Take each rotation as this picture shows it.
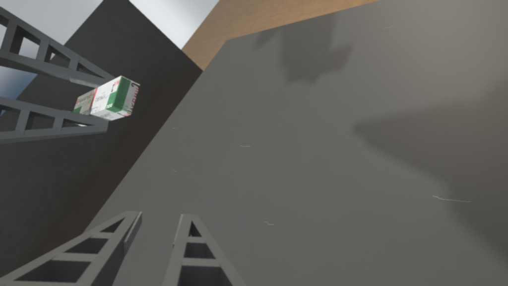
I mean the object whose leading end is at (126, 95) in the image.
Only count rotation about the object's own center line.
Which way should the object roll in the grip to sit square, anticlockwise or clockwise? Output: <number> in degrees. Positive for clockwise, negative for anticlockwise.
-5
